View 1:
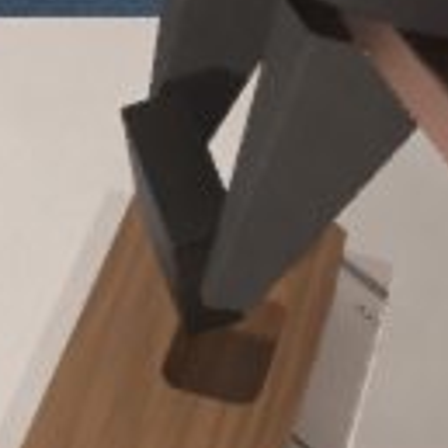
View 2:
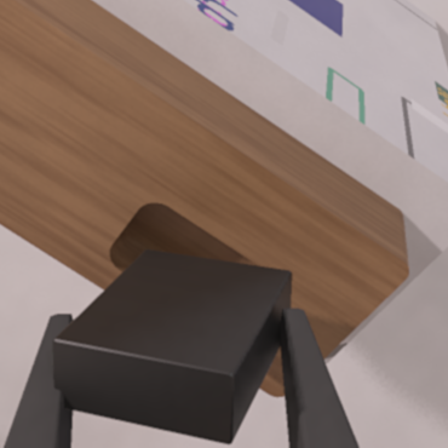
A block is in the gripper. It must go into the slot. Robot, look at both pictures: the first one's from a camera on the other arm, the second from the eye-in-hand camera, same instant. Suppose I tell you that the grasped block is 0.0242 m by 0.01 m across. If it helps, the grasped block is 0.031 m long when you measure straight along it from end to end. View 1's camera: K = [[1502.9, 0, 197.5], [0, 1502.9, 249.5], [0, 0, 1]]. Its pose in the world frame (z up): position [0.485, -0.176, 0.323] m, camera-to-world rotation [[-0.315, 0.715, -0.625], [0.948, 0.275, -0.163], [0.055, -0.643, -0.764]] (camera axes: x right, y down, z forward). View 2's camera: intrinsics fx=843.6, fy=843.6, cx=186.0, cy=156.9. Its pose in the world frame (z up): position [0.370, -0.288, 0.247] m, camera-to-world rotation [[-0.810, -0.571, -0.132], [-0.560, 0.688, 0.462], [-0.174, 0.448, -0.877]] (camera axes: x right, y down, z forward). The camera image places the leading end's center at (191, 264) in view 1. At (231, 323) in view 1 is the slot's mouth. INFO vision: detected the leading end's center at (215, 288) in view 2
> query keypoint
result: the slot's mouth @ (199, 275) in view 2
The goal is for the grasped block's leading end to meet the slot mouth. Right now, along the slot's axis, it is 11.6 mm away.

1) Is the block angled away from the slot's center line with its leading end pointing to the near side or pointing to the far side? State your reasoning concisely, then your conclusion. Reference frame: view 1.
Leading end at (191, 264)
30 mm back along its center line: (178, 167)
If it were straight, that would be at (202, 132)
The difference has a component of 33.2 px to the near side
At about 5.05 px/mm, that's 33.2 / 5.05 = 6.6 mm
Its tail end leans asin(6.6 / 30) = 13° that way, so its leading end points to the far side
Answer: Far side
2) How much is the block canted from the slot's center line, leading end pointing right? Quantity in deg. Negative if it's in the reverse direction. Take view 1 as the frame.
+5
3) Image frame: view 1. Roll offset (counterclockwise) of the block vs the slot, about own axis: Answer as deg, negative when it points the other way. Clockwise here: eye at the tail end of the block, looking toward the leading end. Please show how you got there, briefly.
Across its leading end, its midline runs from (162, 274) to (221, 255)
Matched to the slot, that would run from (161, 257) to (221, 272)
So it's rolled about 35° counterclockwise
Answer: +35
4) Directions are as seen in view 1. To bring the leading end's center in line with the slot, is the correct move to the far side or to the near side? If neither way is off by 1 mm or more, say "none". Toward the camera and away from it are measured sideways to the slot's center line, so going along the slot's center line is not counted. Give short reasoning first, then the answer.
View 1: leading end at (191, 264), slot at (231, 323)
View 2: leading end at (215, 288), slot at (199, 275)
Let g be the gap along the axis, d the offset away from view 1's camera, and s the offset to the right in view 1
s ≈ -7.3 mm
In view 1 it looks 8.5 mm out along the axis: 0.61 g + 0.79 d + 0.02 s = 8.5
In view 2 it looks 3.1 mm across the axis (right is positive): 0.99 d - 0.15 s = 3.1
Solving: g = 11.6 mm, d = 2.0 mm
Answer: Near side
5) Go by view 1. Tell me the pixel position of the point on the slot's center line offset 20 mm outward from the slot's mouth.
(240, 245)
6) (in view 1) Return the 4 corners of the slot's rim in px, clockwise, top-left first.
(209, 243), (302, 268), (255, 410), (155, 383)
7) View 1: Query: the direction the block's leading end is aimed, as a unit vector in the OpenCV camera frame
[0.06, 0.47, 0.88]
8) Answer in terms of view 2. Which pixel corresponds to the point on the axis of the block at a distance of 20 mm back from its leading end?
(170, 348)
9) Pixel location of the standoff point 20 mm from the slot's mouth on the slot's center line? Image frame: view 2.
(178, 350)
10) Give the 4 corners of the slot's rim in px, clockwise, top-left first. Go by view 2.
(149, 194), (299, 292), (244, 350), (101, 258)
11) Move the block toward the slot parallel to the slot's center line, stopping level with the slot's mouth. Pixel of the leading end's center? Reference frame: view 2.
(225, 248)
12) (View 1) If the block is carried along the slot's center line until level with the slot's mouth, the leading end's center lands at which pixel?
(188, 309)
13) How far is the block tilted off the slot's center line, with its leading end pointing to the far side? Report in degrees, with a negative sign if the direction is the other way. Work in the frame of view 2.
+8
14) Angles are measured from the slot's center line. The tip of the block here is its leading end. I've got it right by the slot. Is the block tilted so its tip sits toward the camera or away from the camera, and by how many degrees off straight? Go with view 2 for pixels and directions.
Tip away from the camera, 8°
